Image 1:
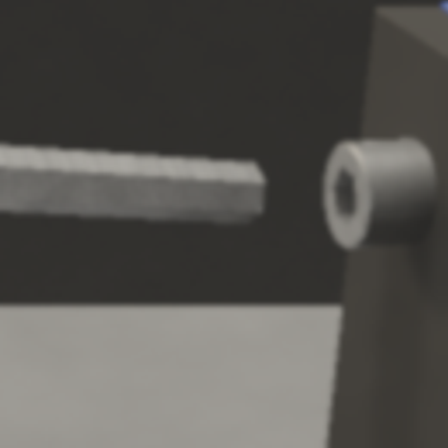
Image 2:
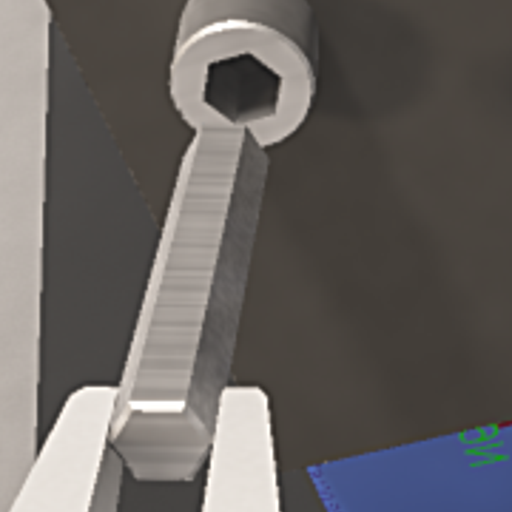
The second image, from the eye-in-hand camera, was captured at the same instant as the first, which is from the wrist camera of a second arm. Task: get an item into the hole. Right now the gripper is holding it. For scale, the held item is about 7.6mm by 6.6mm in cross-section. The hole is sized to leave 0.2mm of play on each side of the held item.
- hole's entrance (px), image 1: (345, 196)
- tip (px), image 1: (254, 194)
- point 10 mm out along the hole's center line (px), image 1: (276, 200)
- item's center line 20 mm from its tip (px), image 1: (110, 185)
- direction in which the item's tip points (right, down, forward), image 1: [0.90, -0.04, 0.43]
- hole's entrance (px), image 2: (242, 89)
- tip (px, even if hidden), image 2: (227, 155)
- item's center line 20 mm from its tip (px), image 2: (201, 266)
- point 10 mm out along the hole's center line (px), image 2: (234, 146)
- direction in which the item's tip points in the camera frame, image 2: [0.01, -0.58, 0.81]
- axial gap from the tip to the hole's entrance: 13.1 mm
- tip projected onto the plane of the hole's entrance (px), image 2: (238, 79)
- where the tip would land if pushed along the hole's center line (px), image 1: (345, 188)
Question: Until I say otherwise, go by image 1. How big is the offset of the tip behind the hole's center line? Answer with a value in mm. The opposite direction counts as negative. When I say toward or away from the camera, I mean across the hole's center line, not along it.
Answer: -0.4
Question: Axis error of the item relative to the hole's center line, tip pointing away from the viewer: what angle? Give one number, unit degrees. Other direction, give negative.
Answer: 3.8
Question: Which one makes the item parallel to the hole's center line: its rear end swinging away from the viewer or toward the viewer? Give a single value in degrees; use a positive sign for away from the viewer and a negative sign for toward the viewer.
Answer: 3.8
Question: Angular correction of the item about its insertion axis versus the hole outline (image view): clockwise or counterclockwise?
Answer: counterclockwise
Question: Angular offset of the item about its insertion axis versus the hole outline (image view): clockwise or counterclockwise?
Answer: clockwise
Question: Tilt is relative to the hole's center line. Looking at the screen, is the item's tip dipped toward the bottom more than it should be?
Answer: Yes
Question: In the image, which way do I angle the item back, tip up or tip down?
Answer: Tip up
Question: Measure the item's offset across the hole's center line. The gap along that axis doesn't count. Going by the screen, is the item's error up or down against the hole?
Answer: The error is up on the screen.
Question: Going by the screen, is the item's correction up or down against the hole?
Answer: The correction is down on the screen.
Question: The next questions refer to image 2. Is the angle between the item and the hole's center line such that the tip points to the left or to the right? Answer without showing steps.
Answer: right
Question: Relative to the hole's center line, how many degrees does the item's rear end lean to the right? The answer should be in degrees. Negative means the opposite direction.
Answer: -2.1
